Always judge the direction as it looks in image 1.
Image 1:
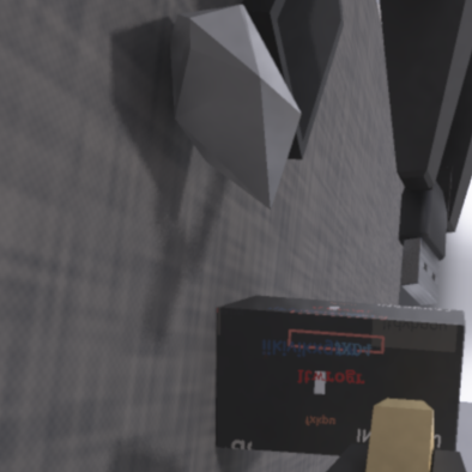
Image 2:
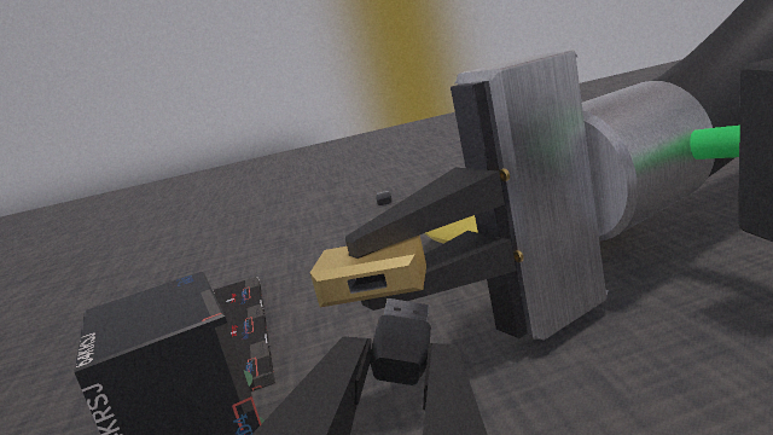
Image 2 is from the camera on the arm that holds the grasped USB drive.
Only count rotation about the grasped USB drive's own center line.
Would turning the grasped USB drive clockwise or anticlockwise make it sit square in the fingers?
clockwise

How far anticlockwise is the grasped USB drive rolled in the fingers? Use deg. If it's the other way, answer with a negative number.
6
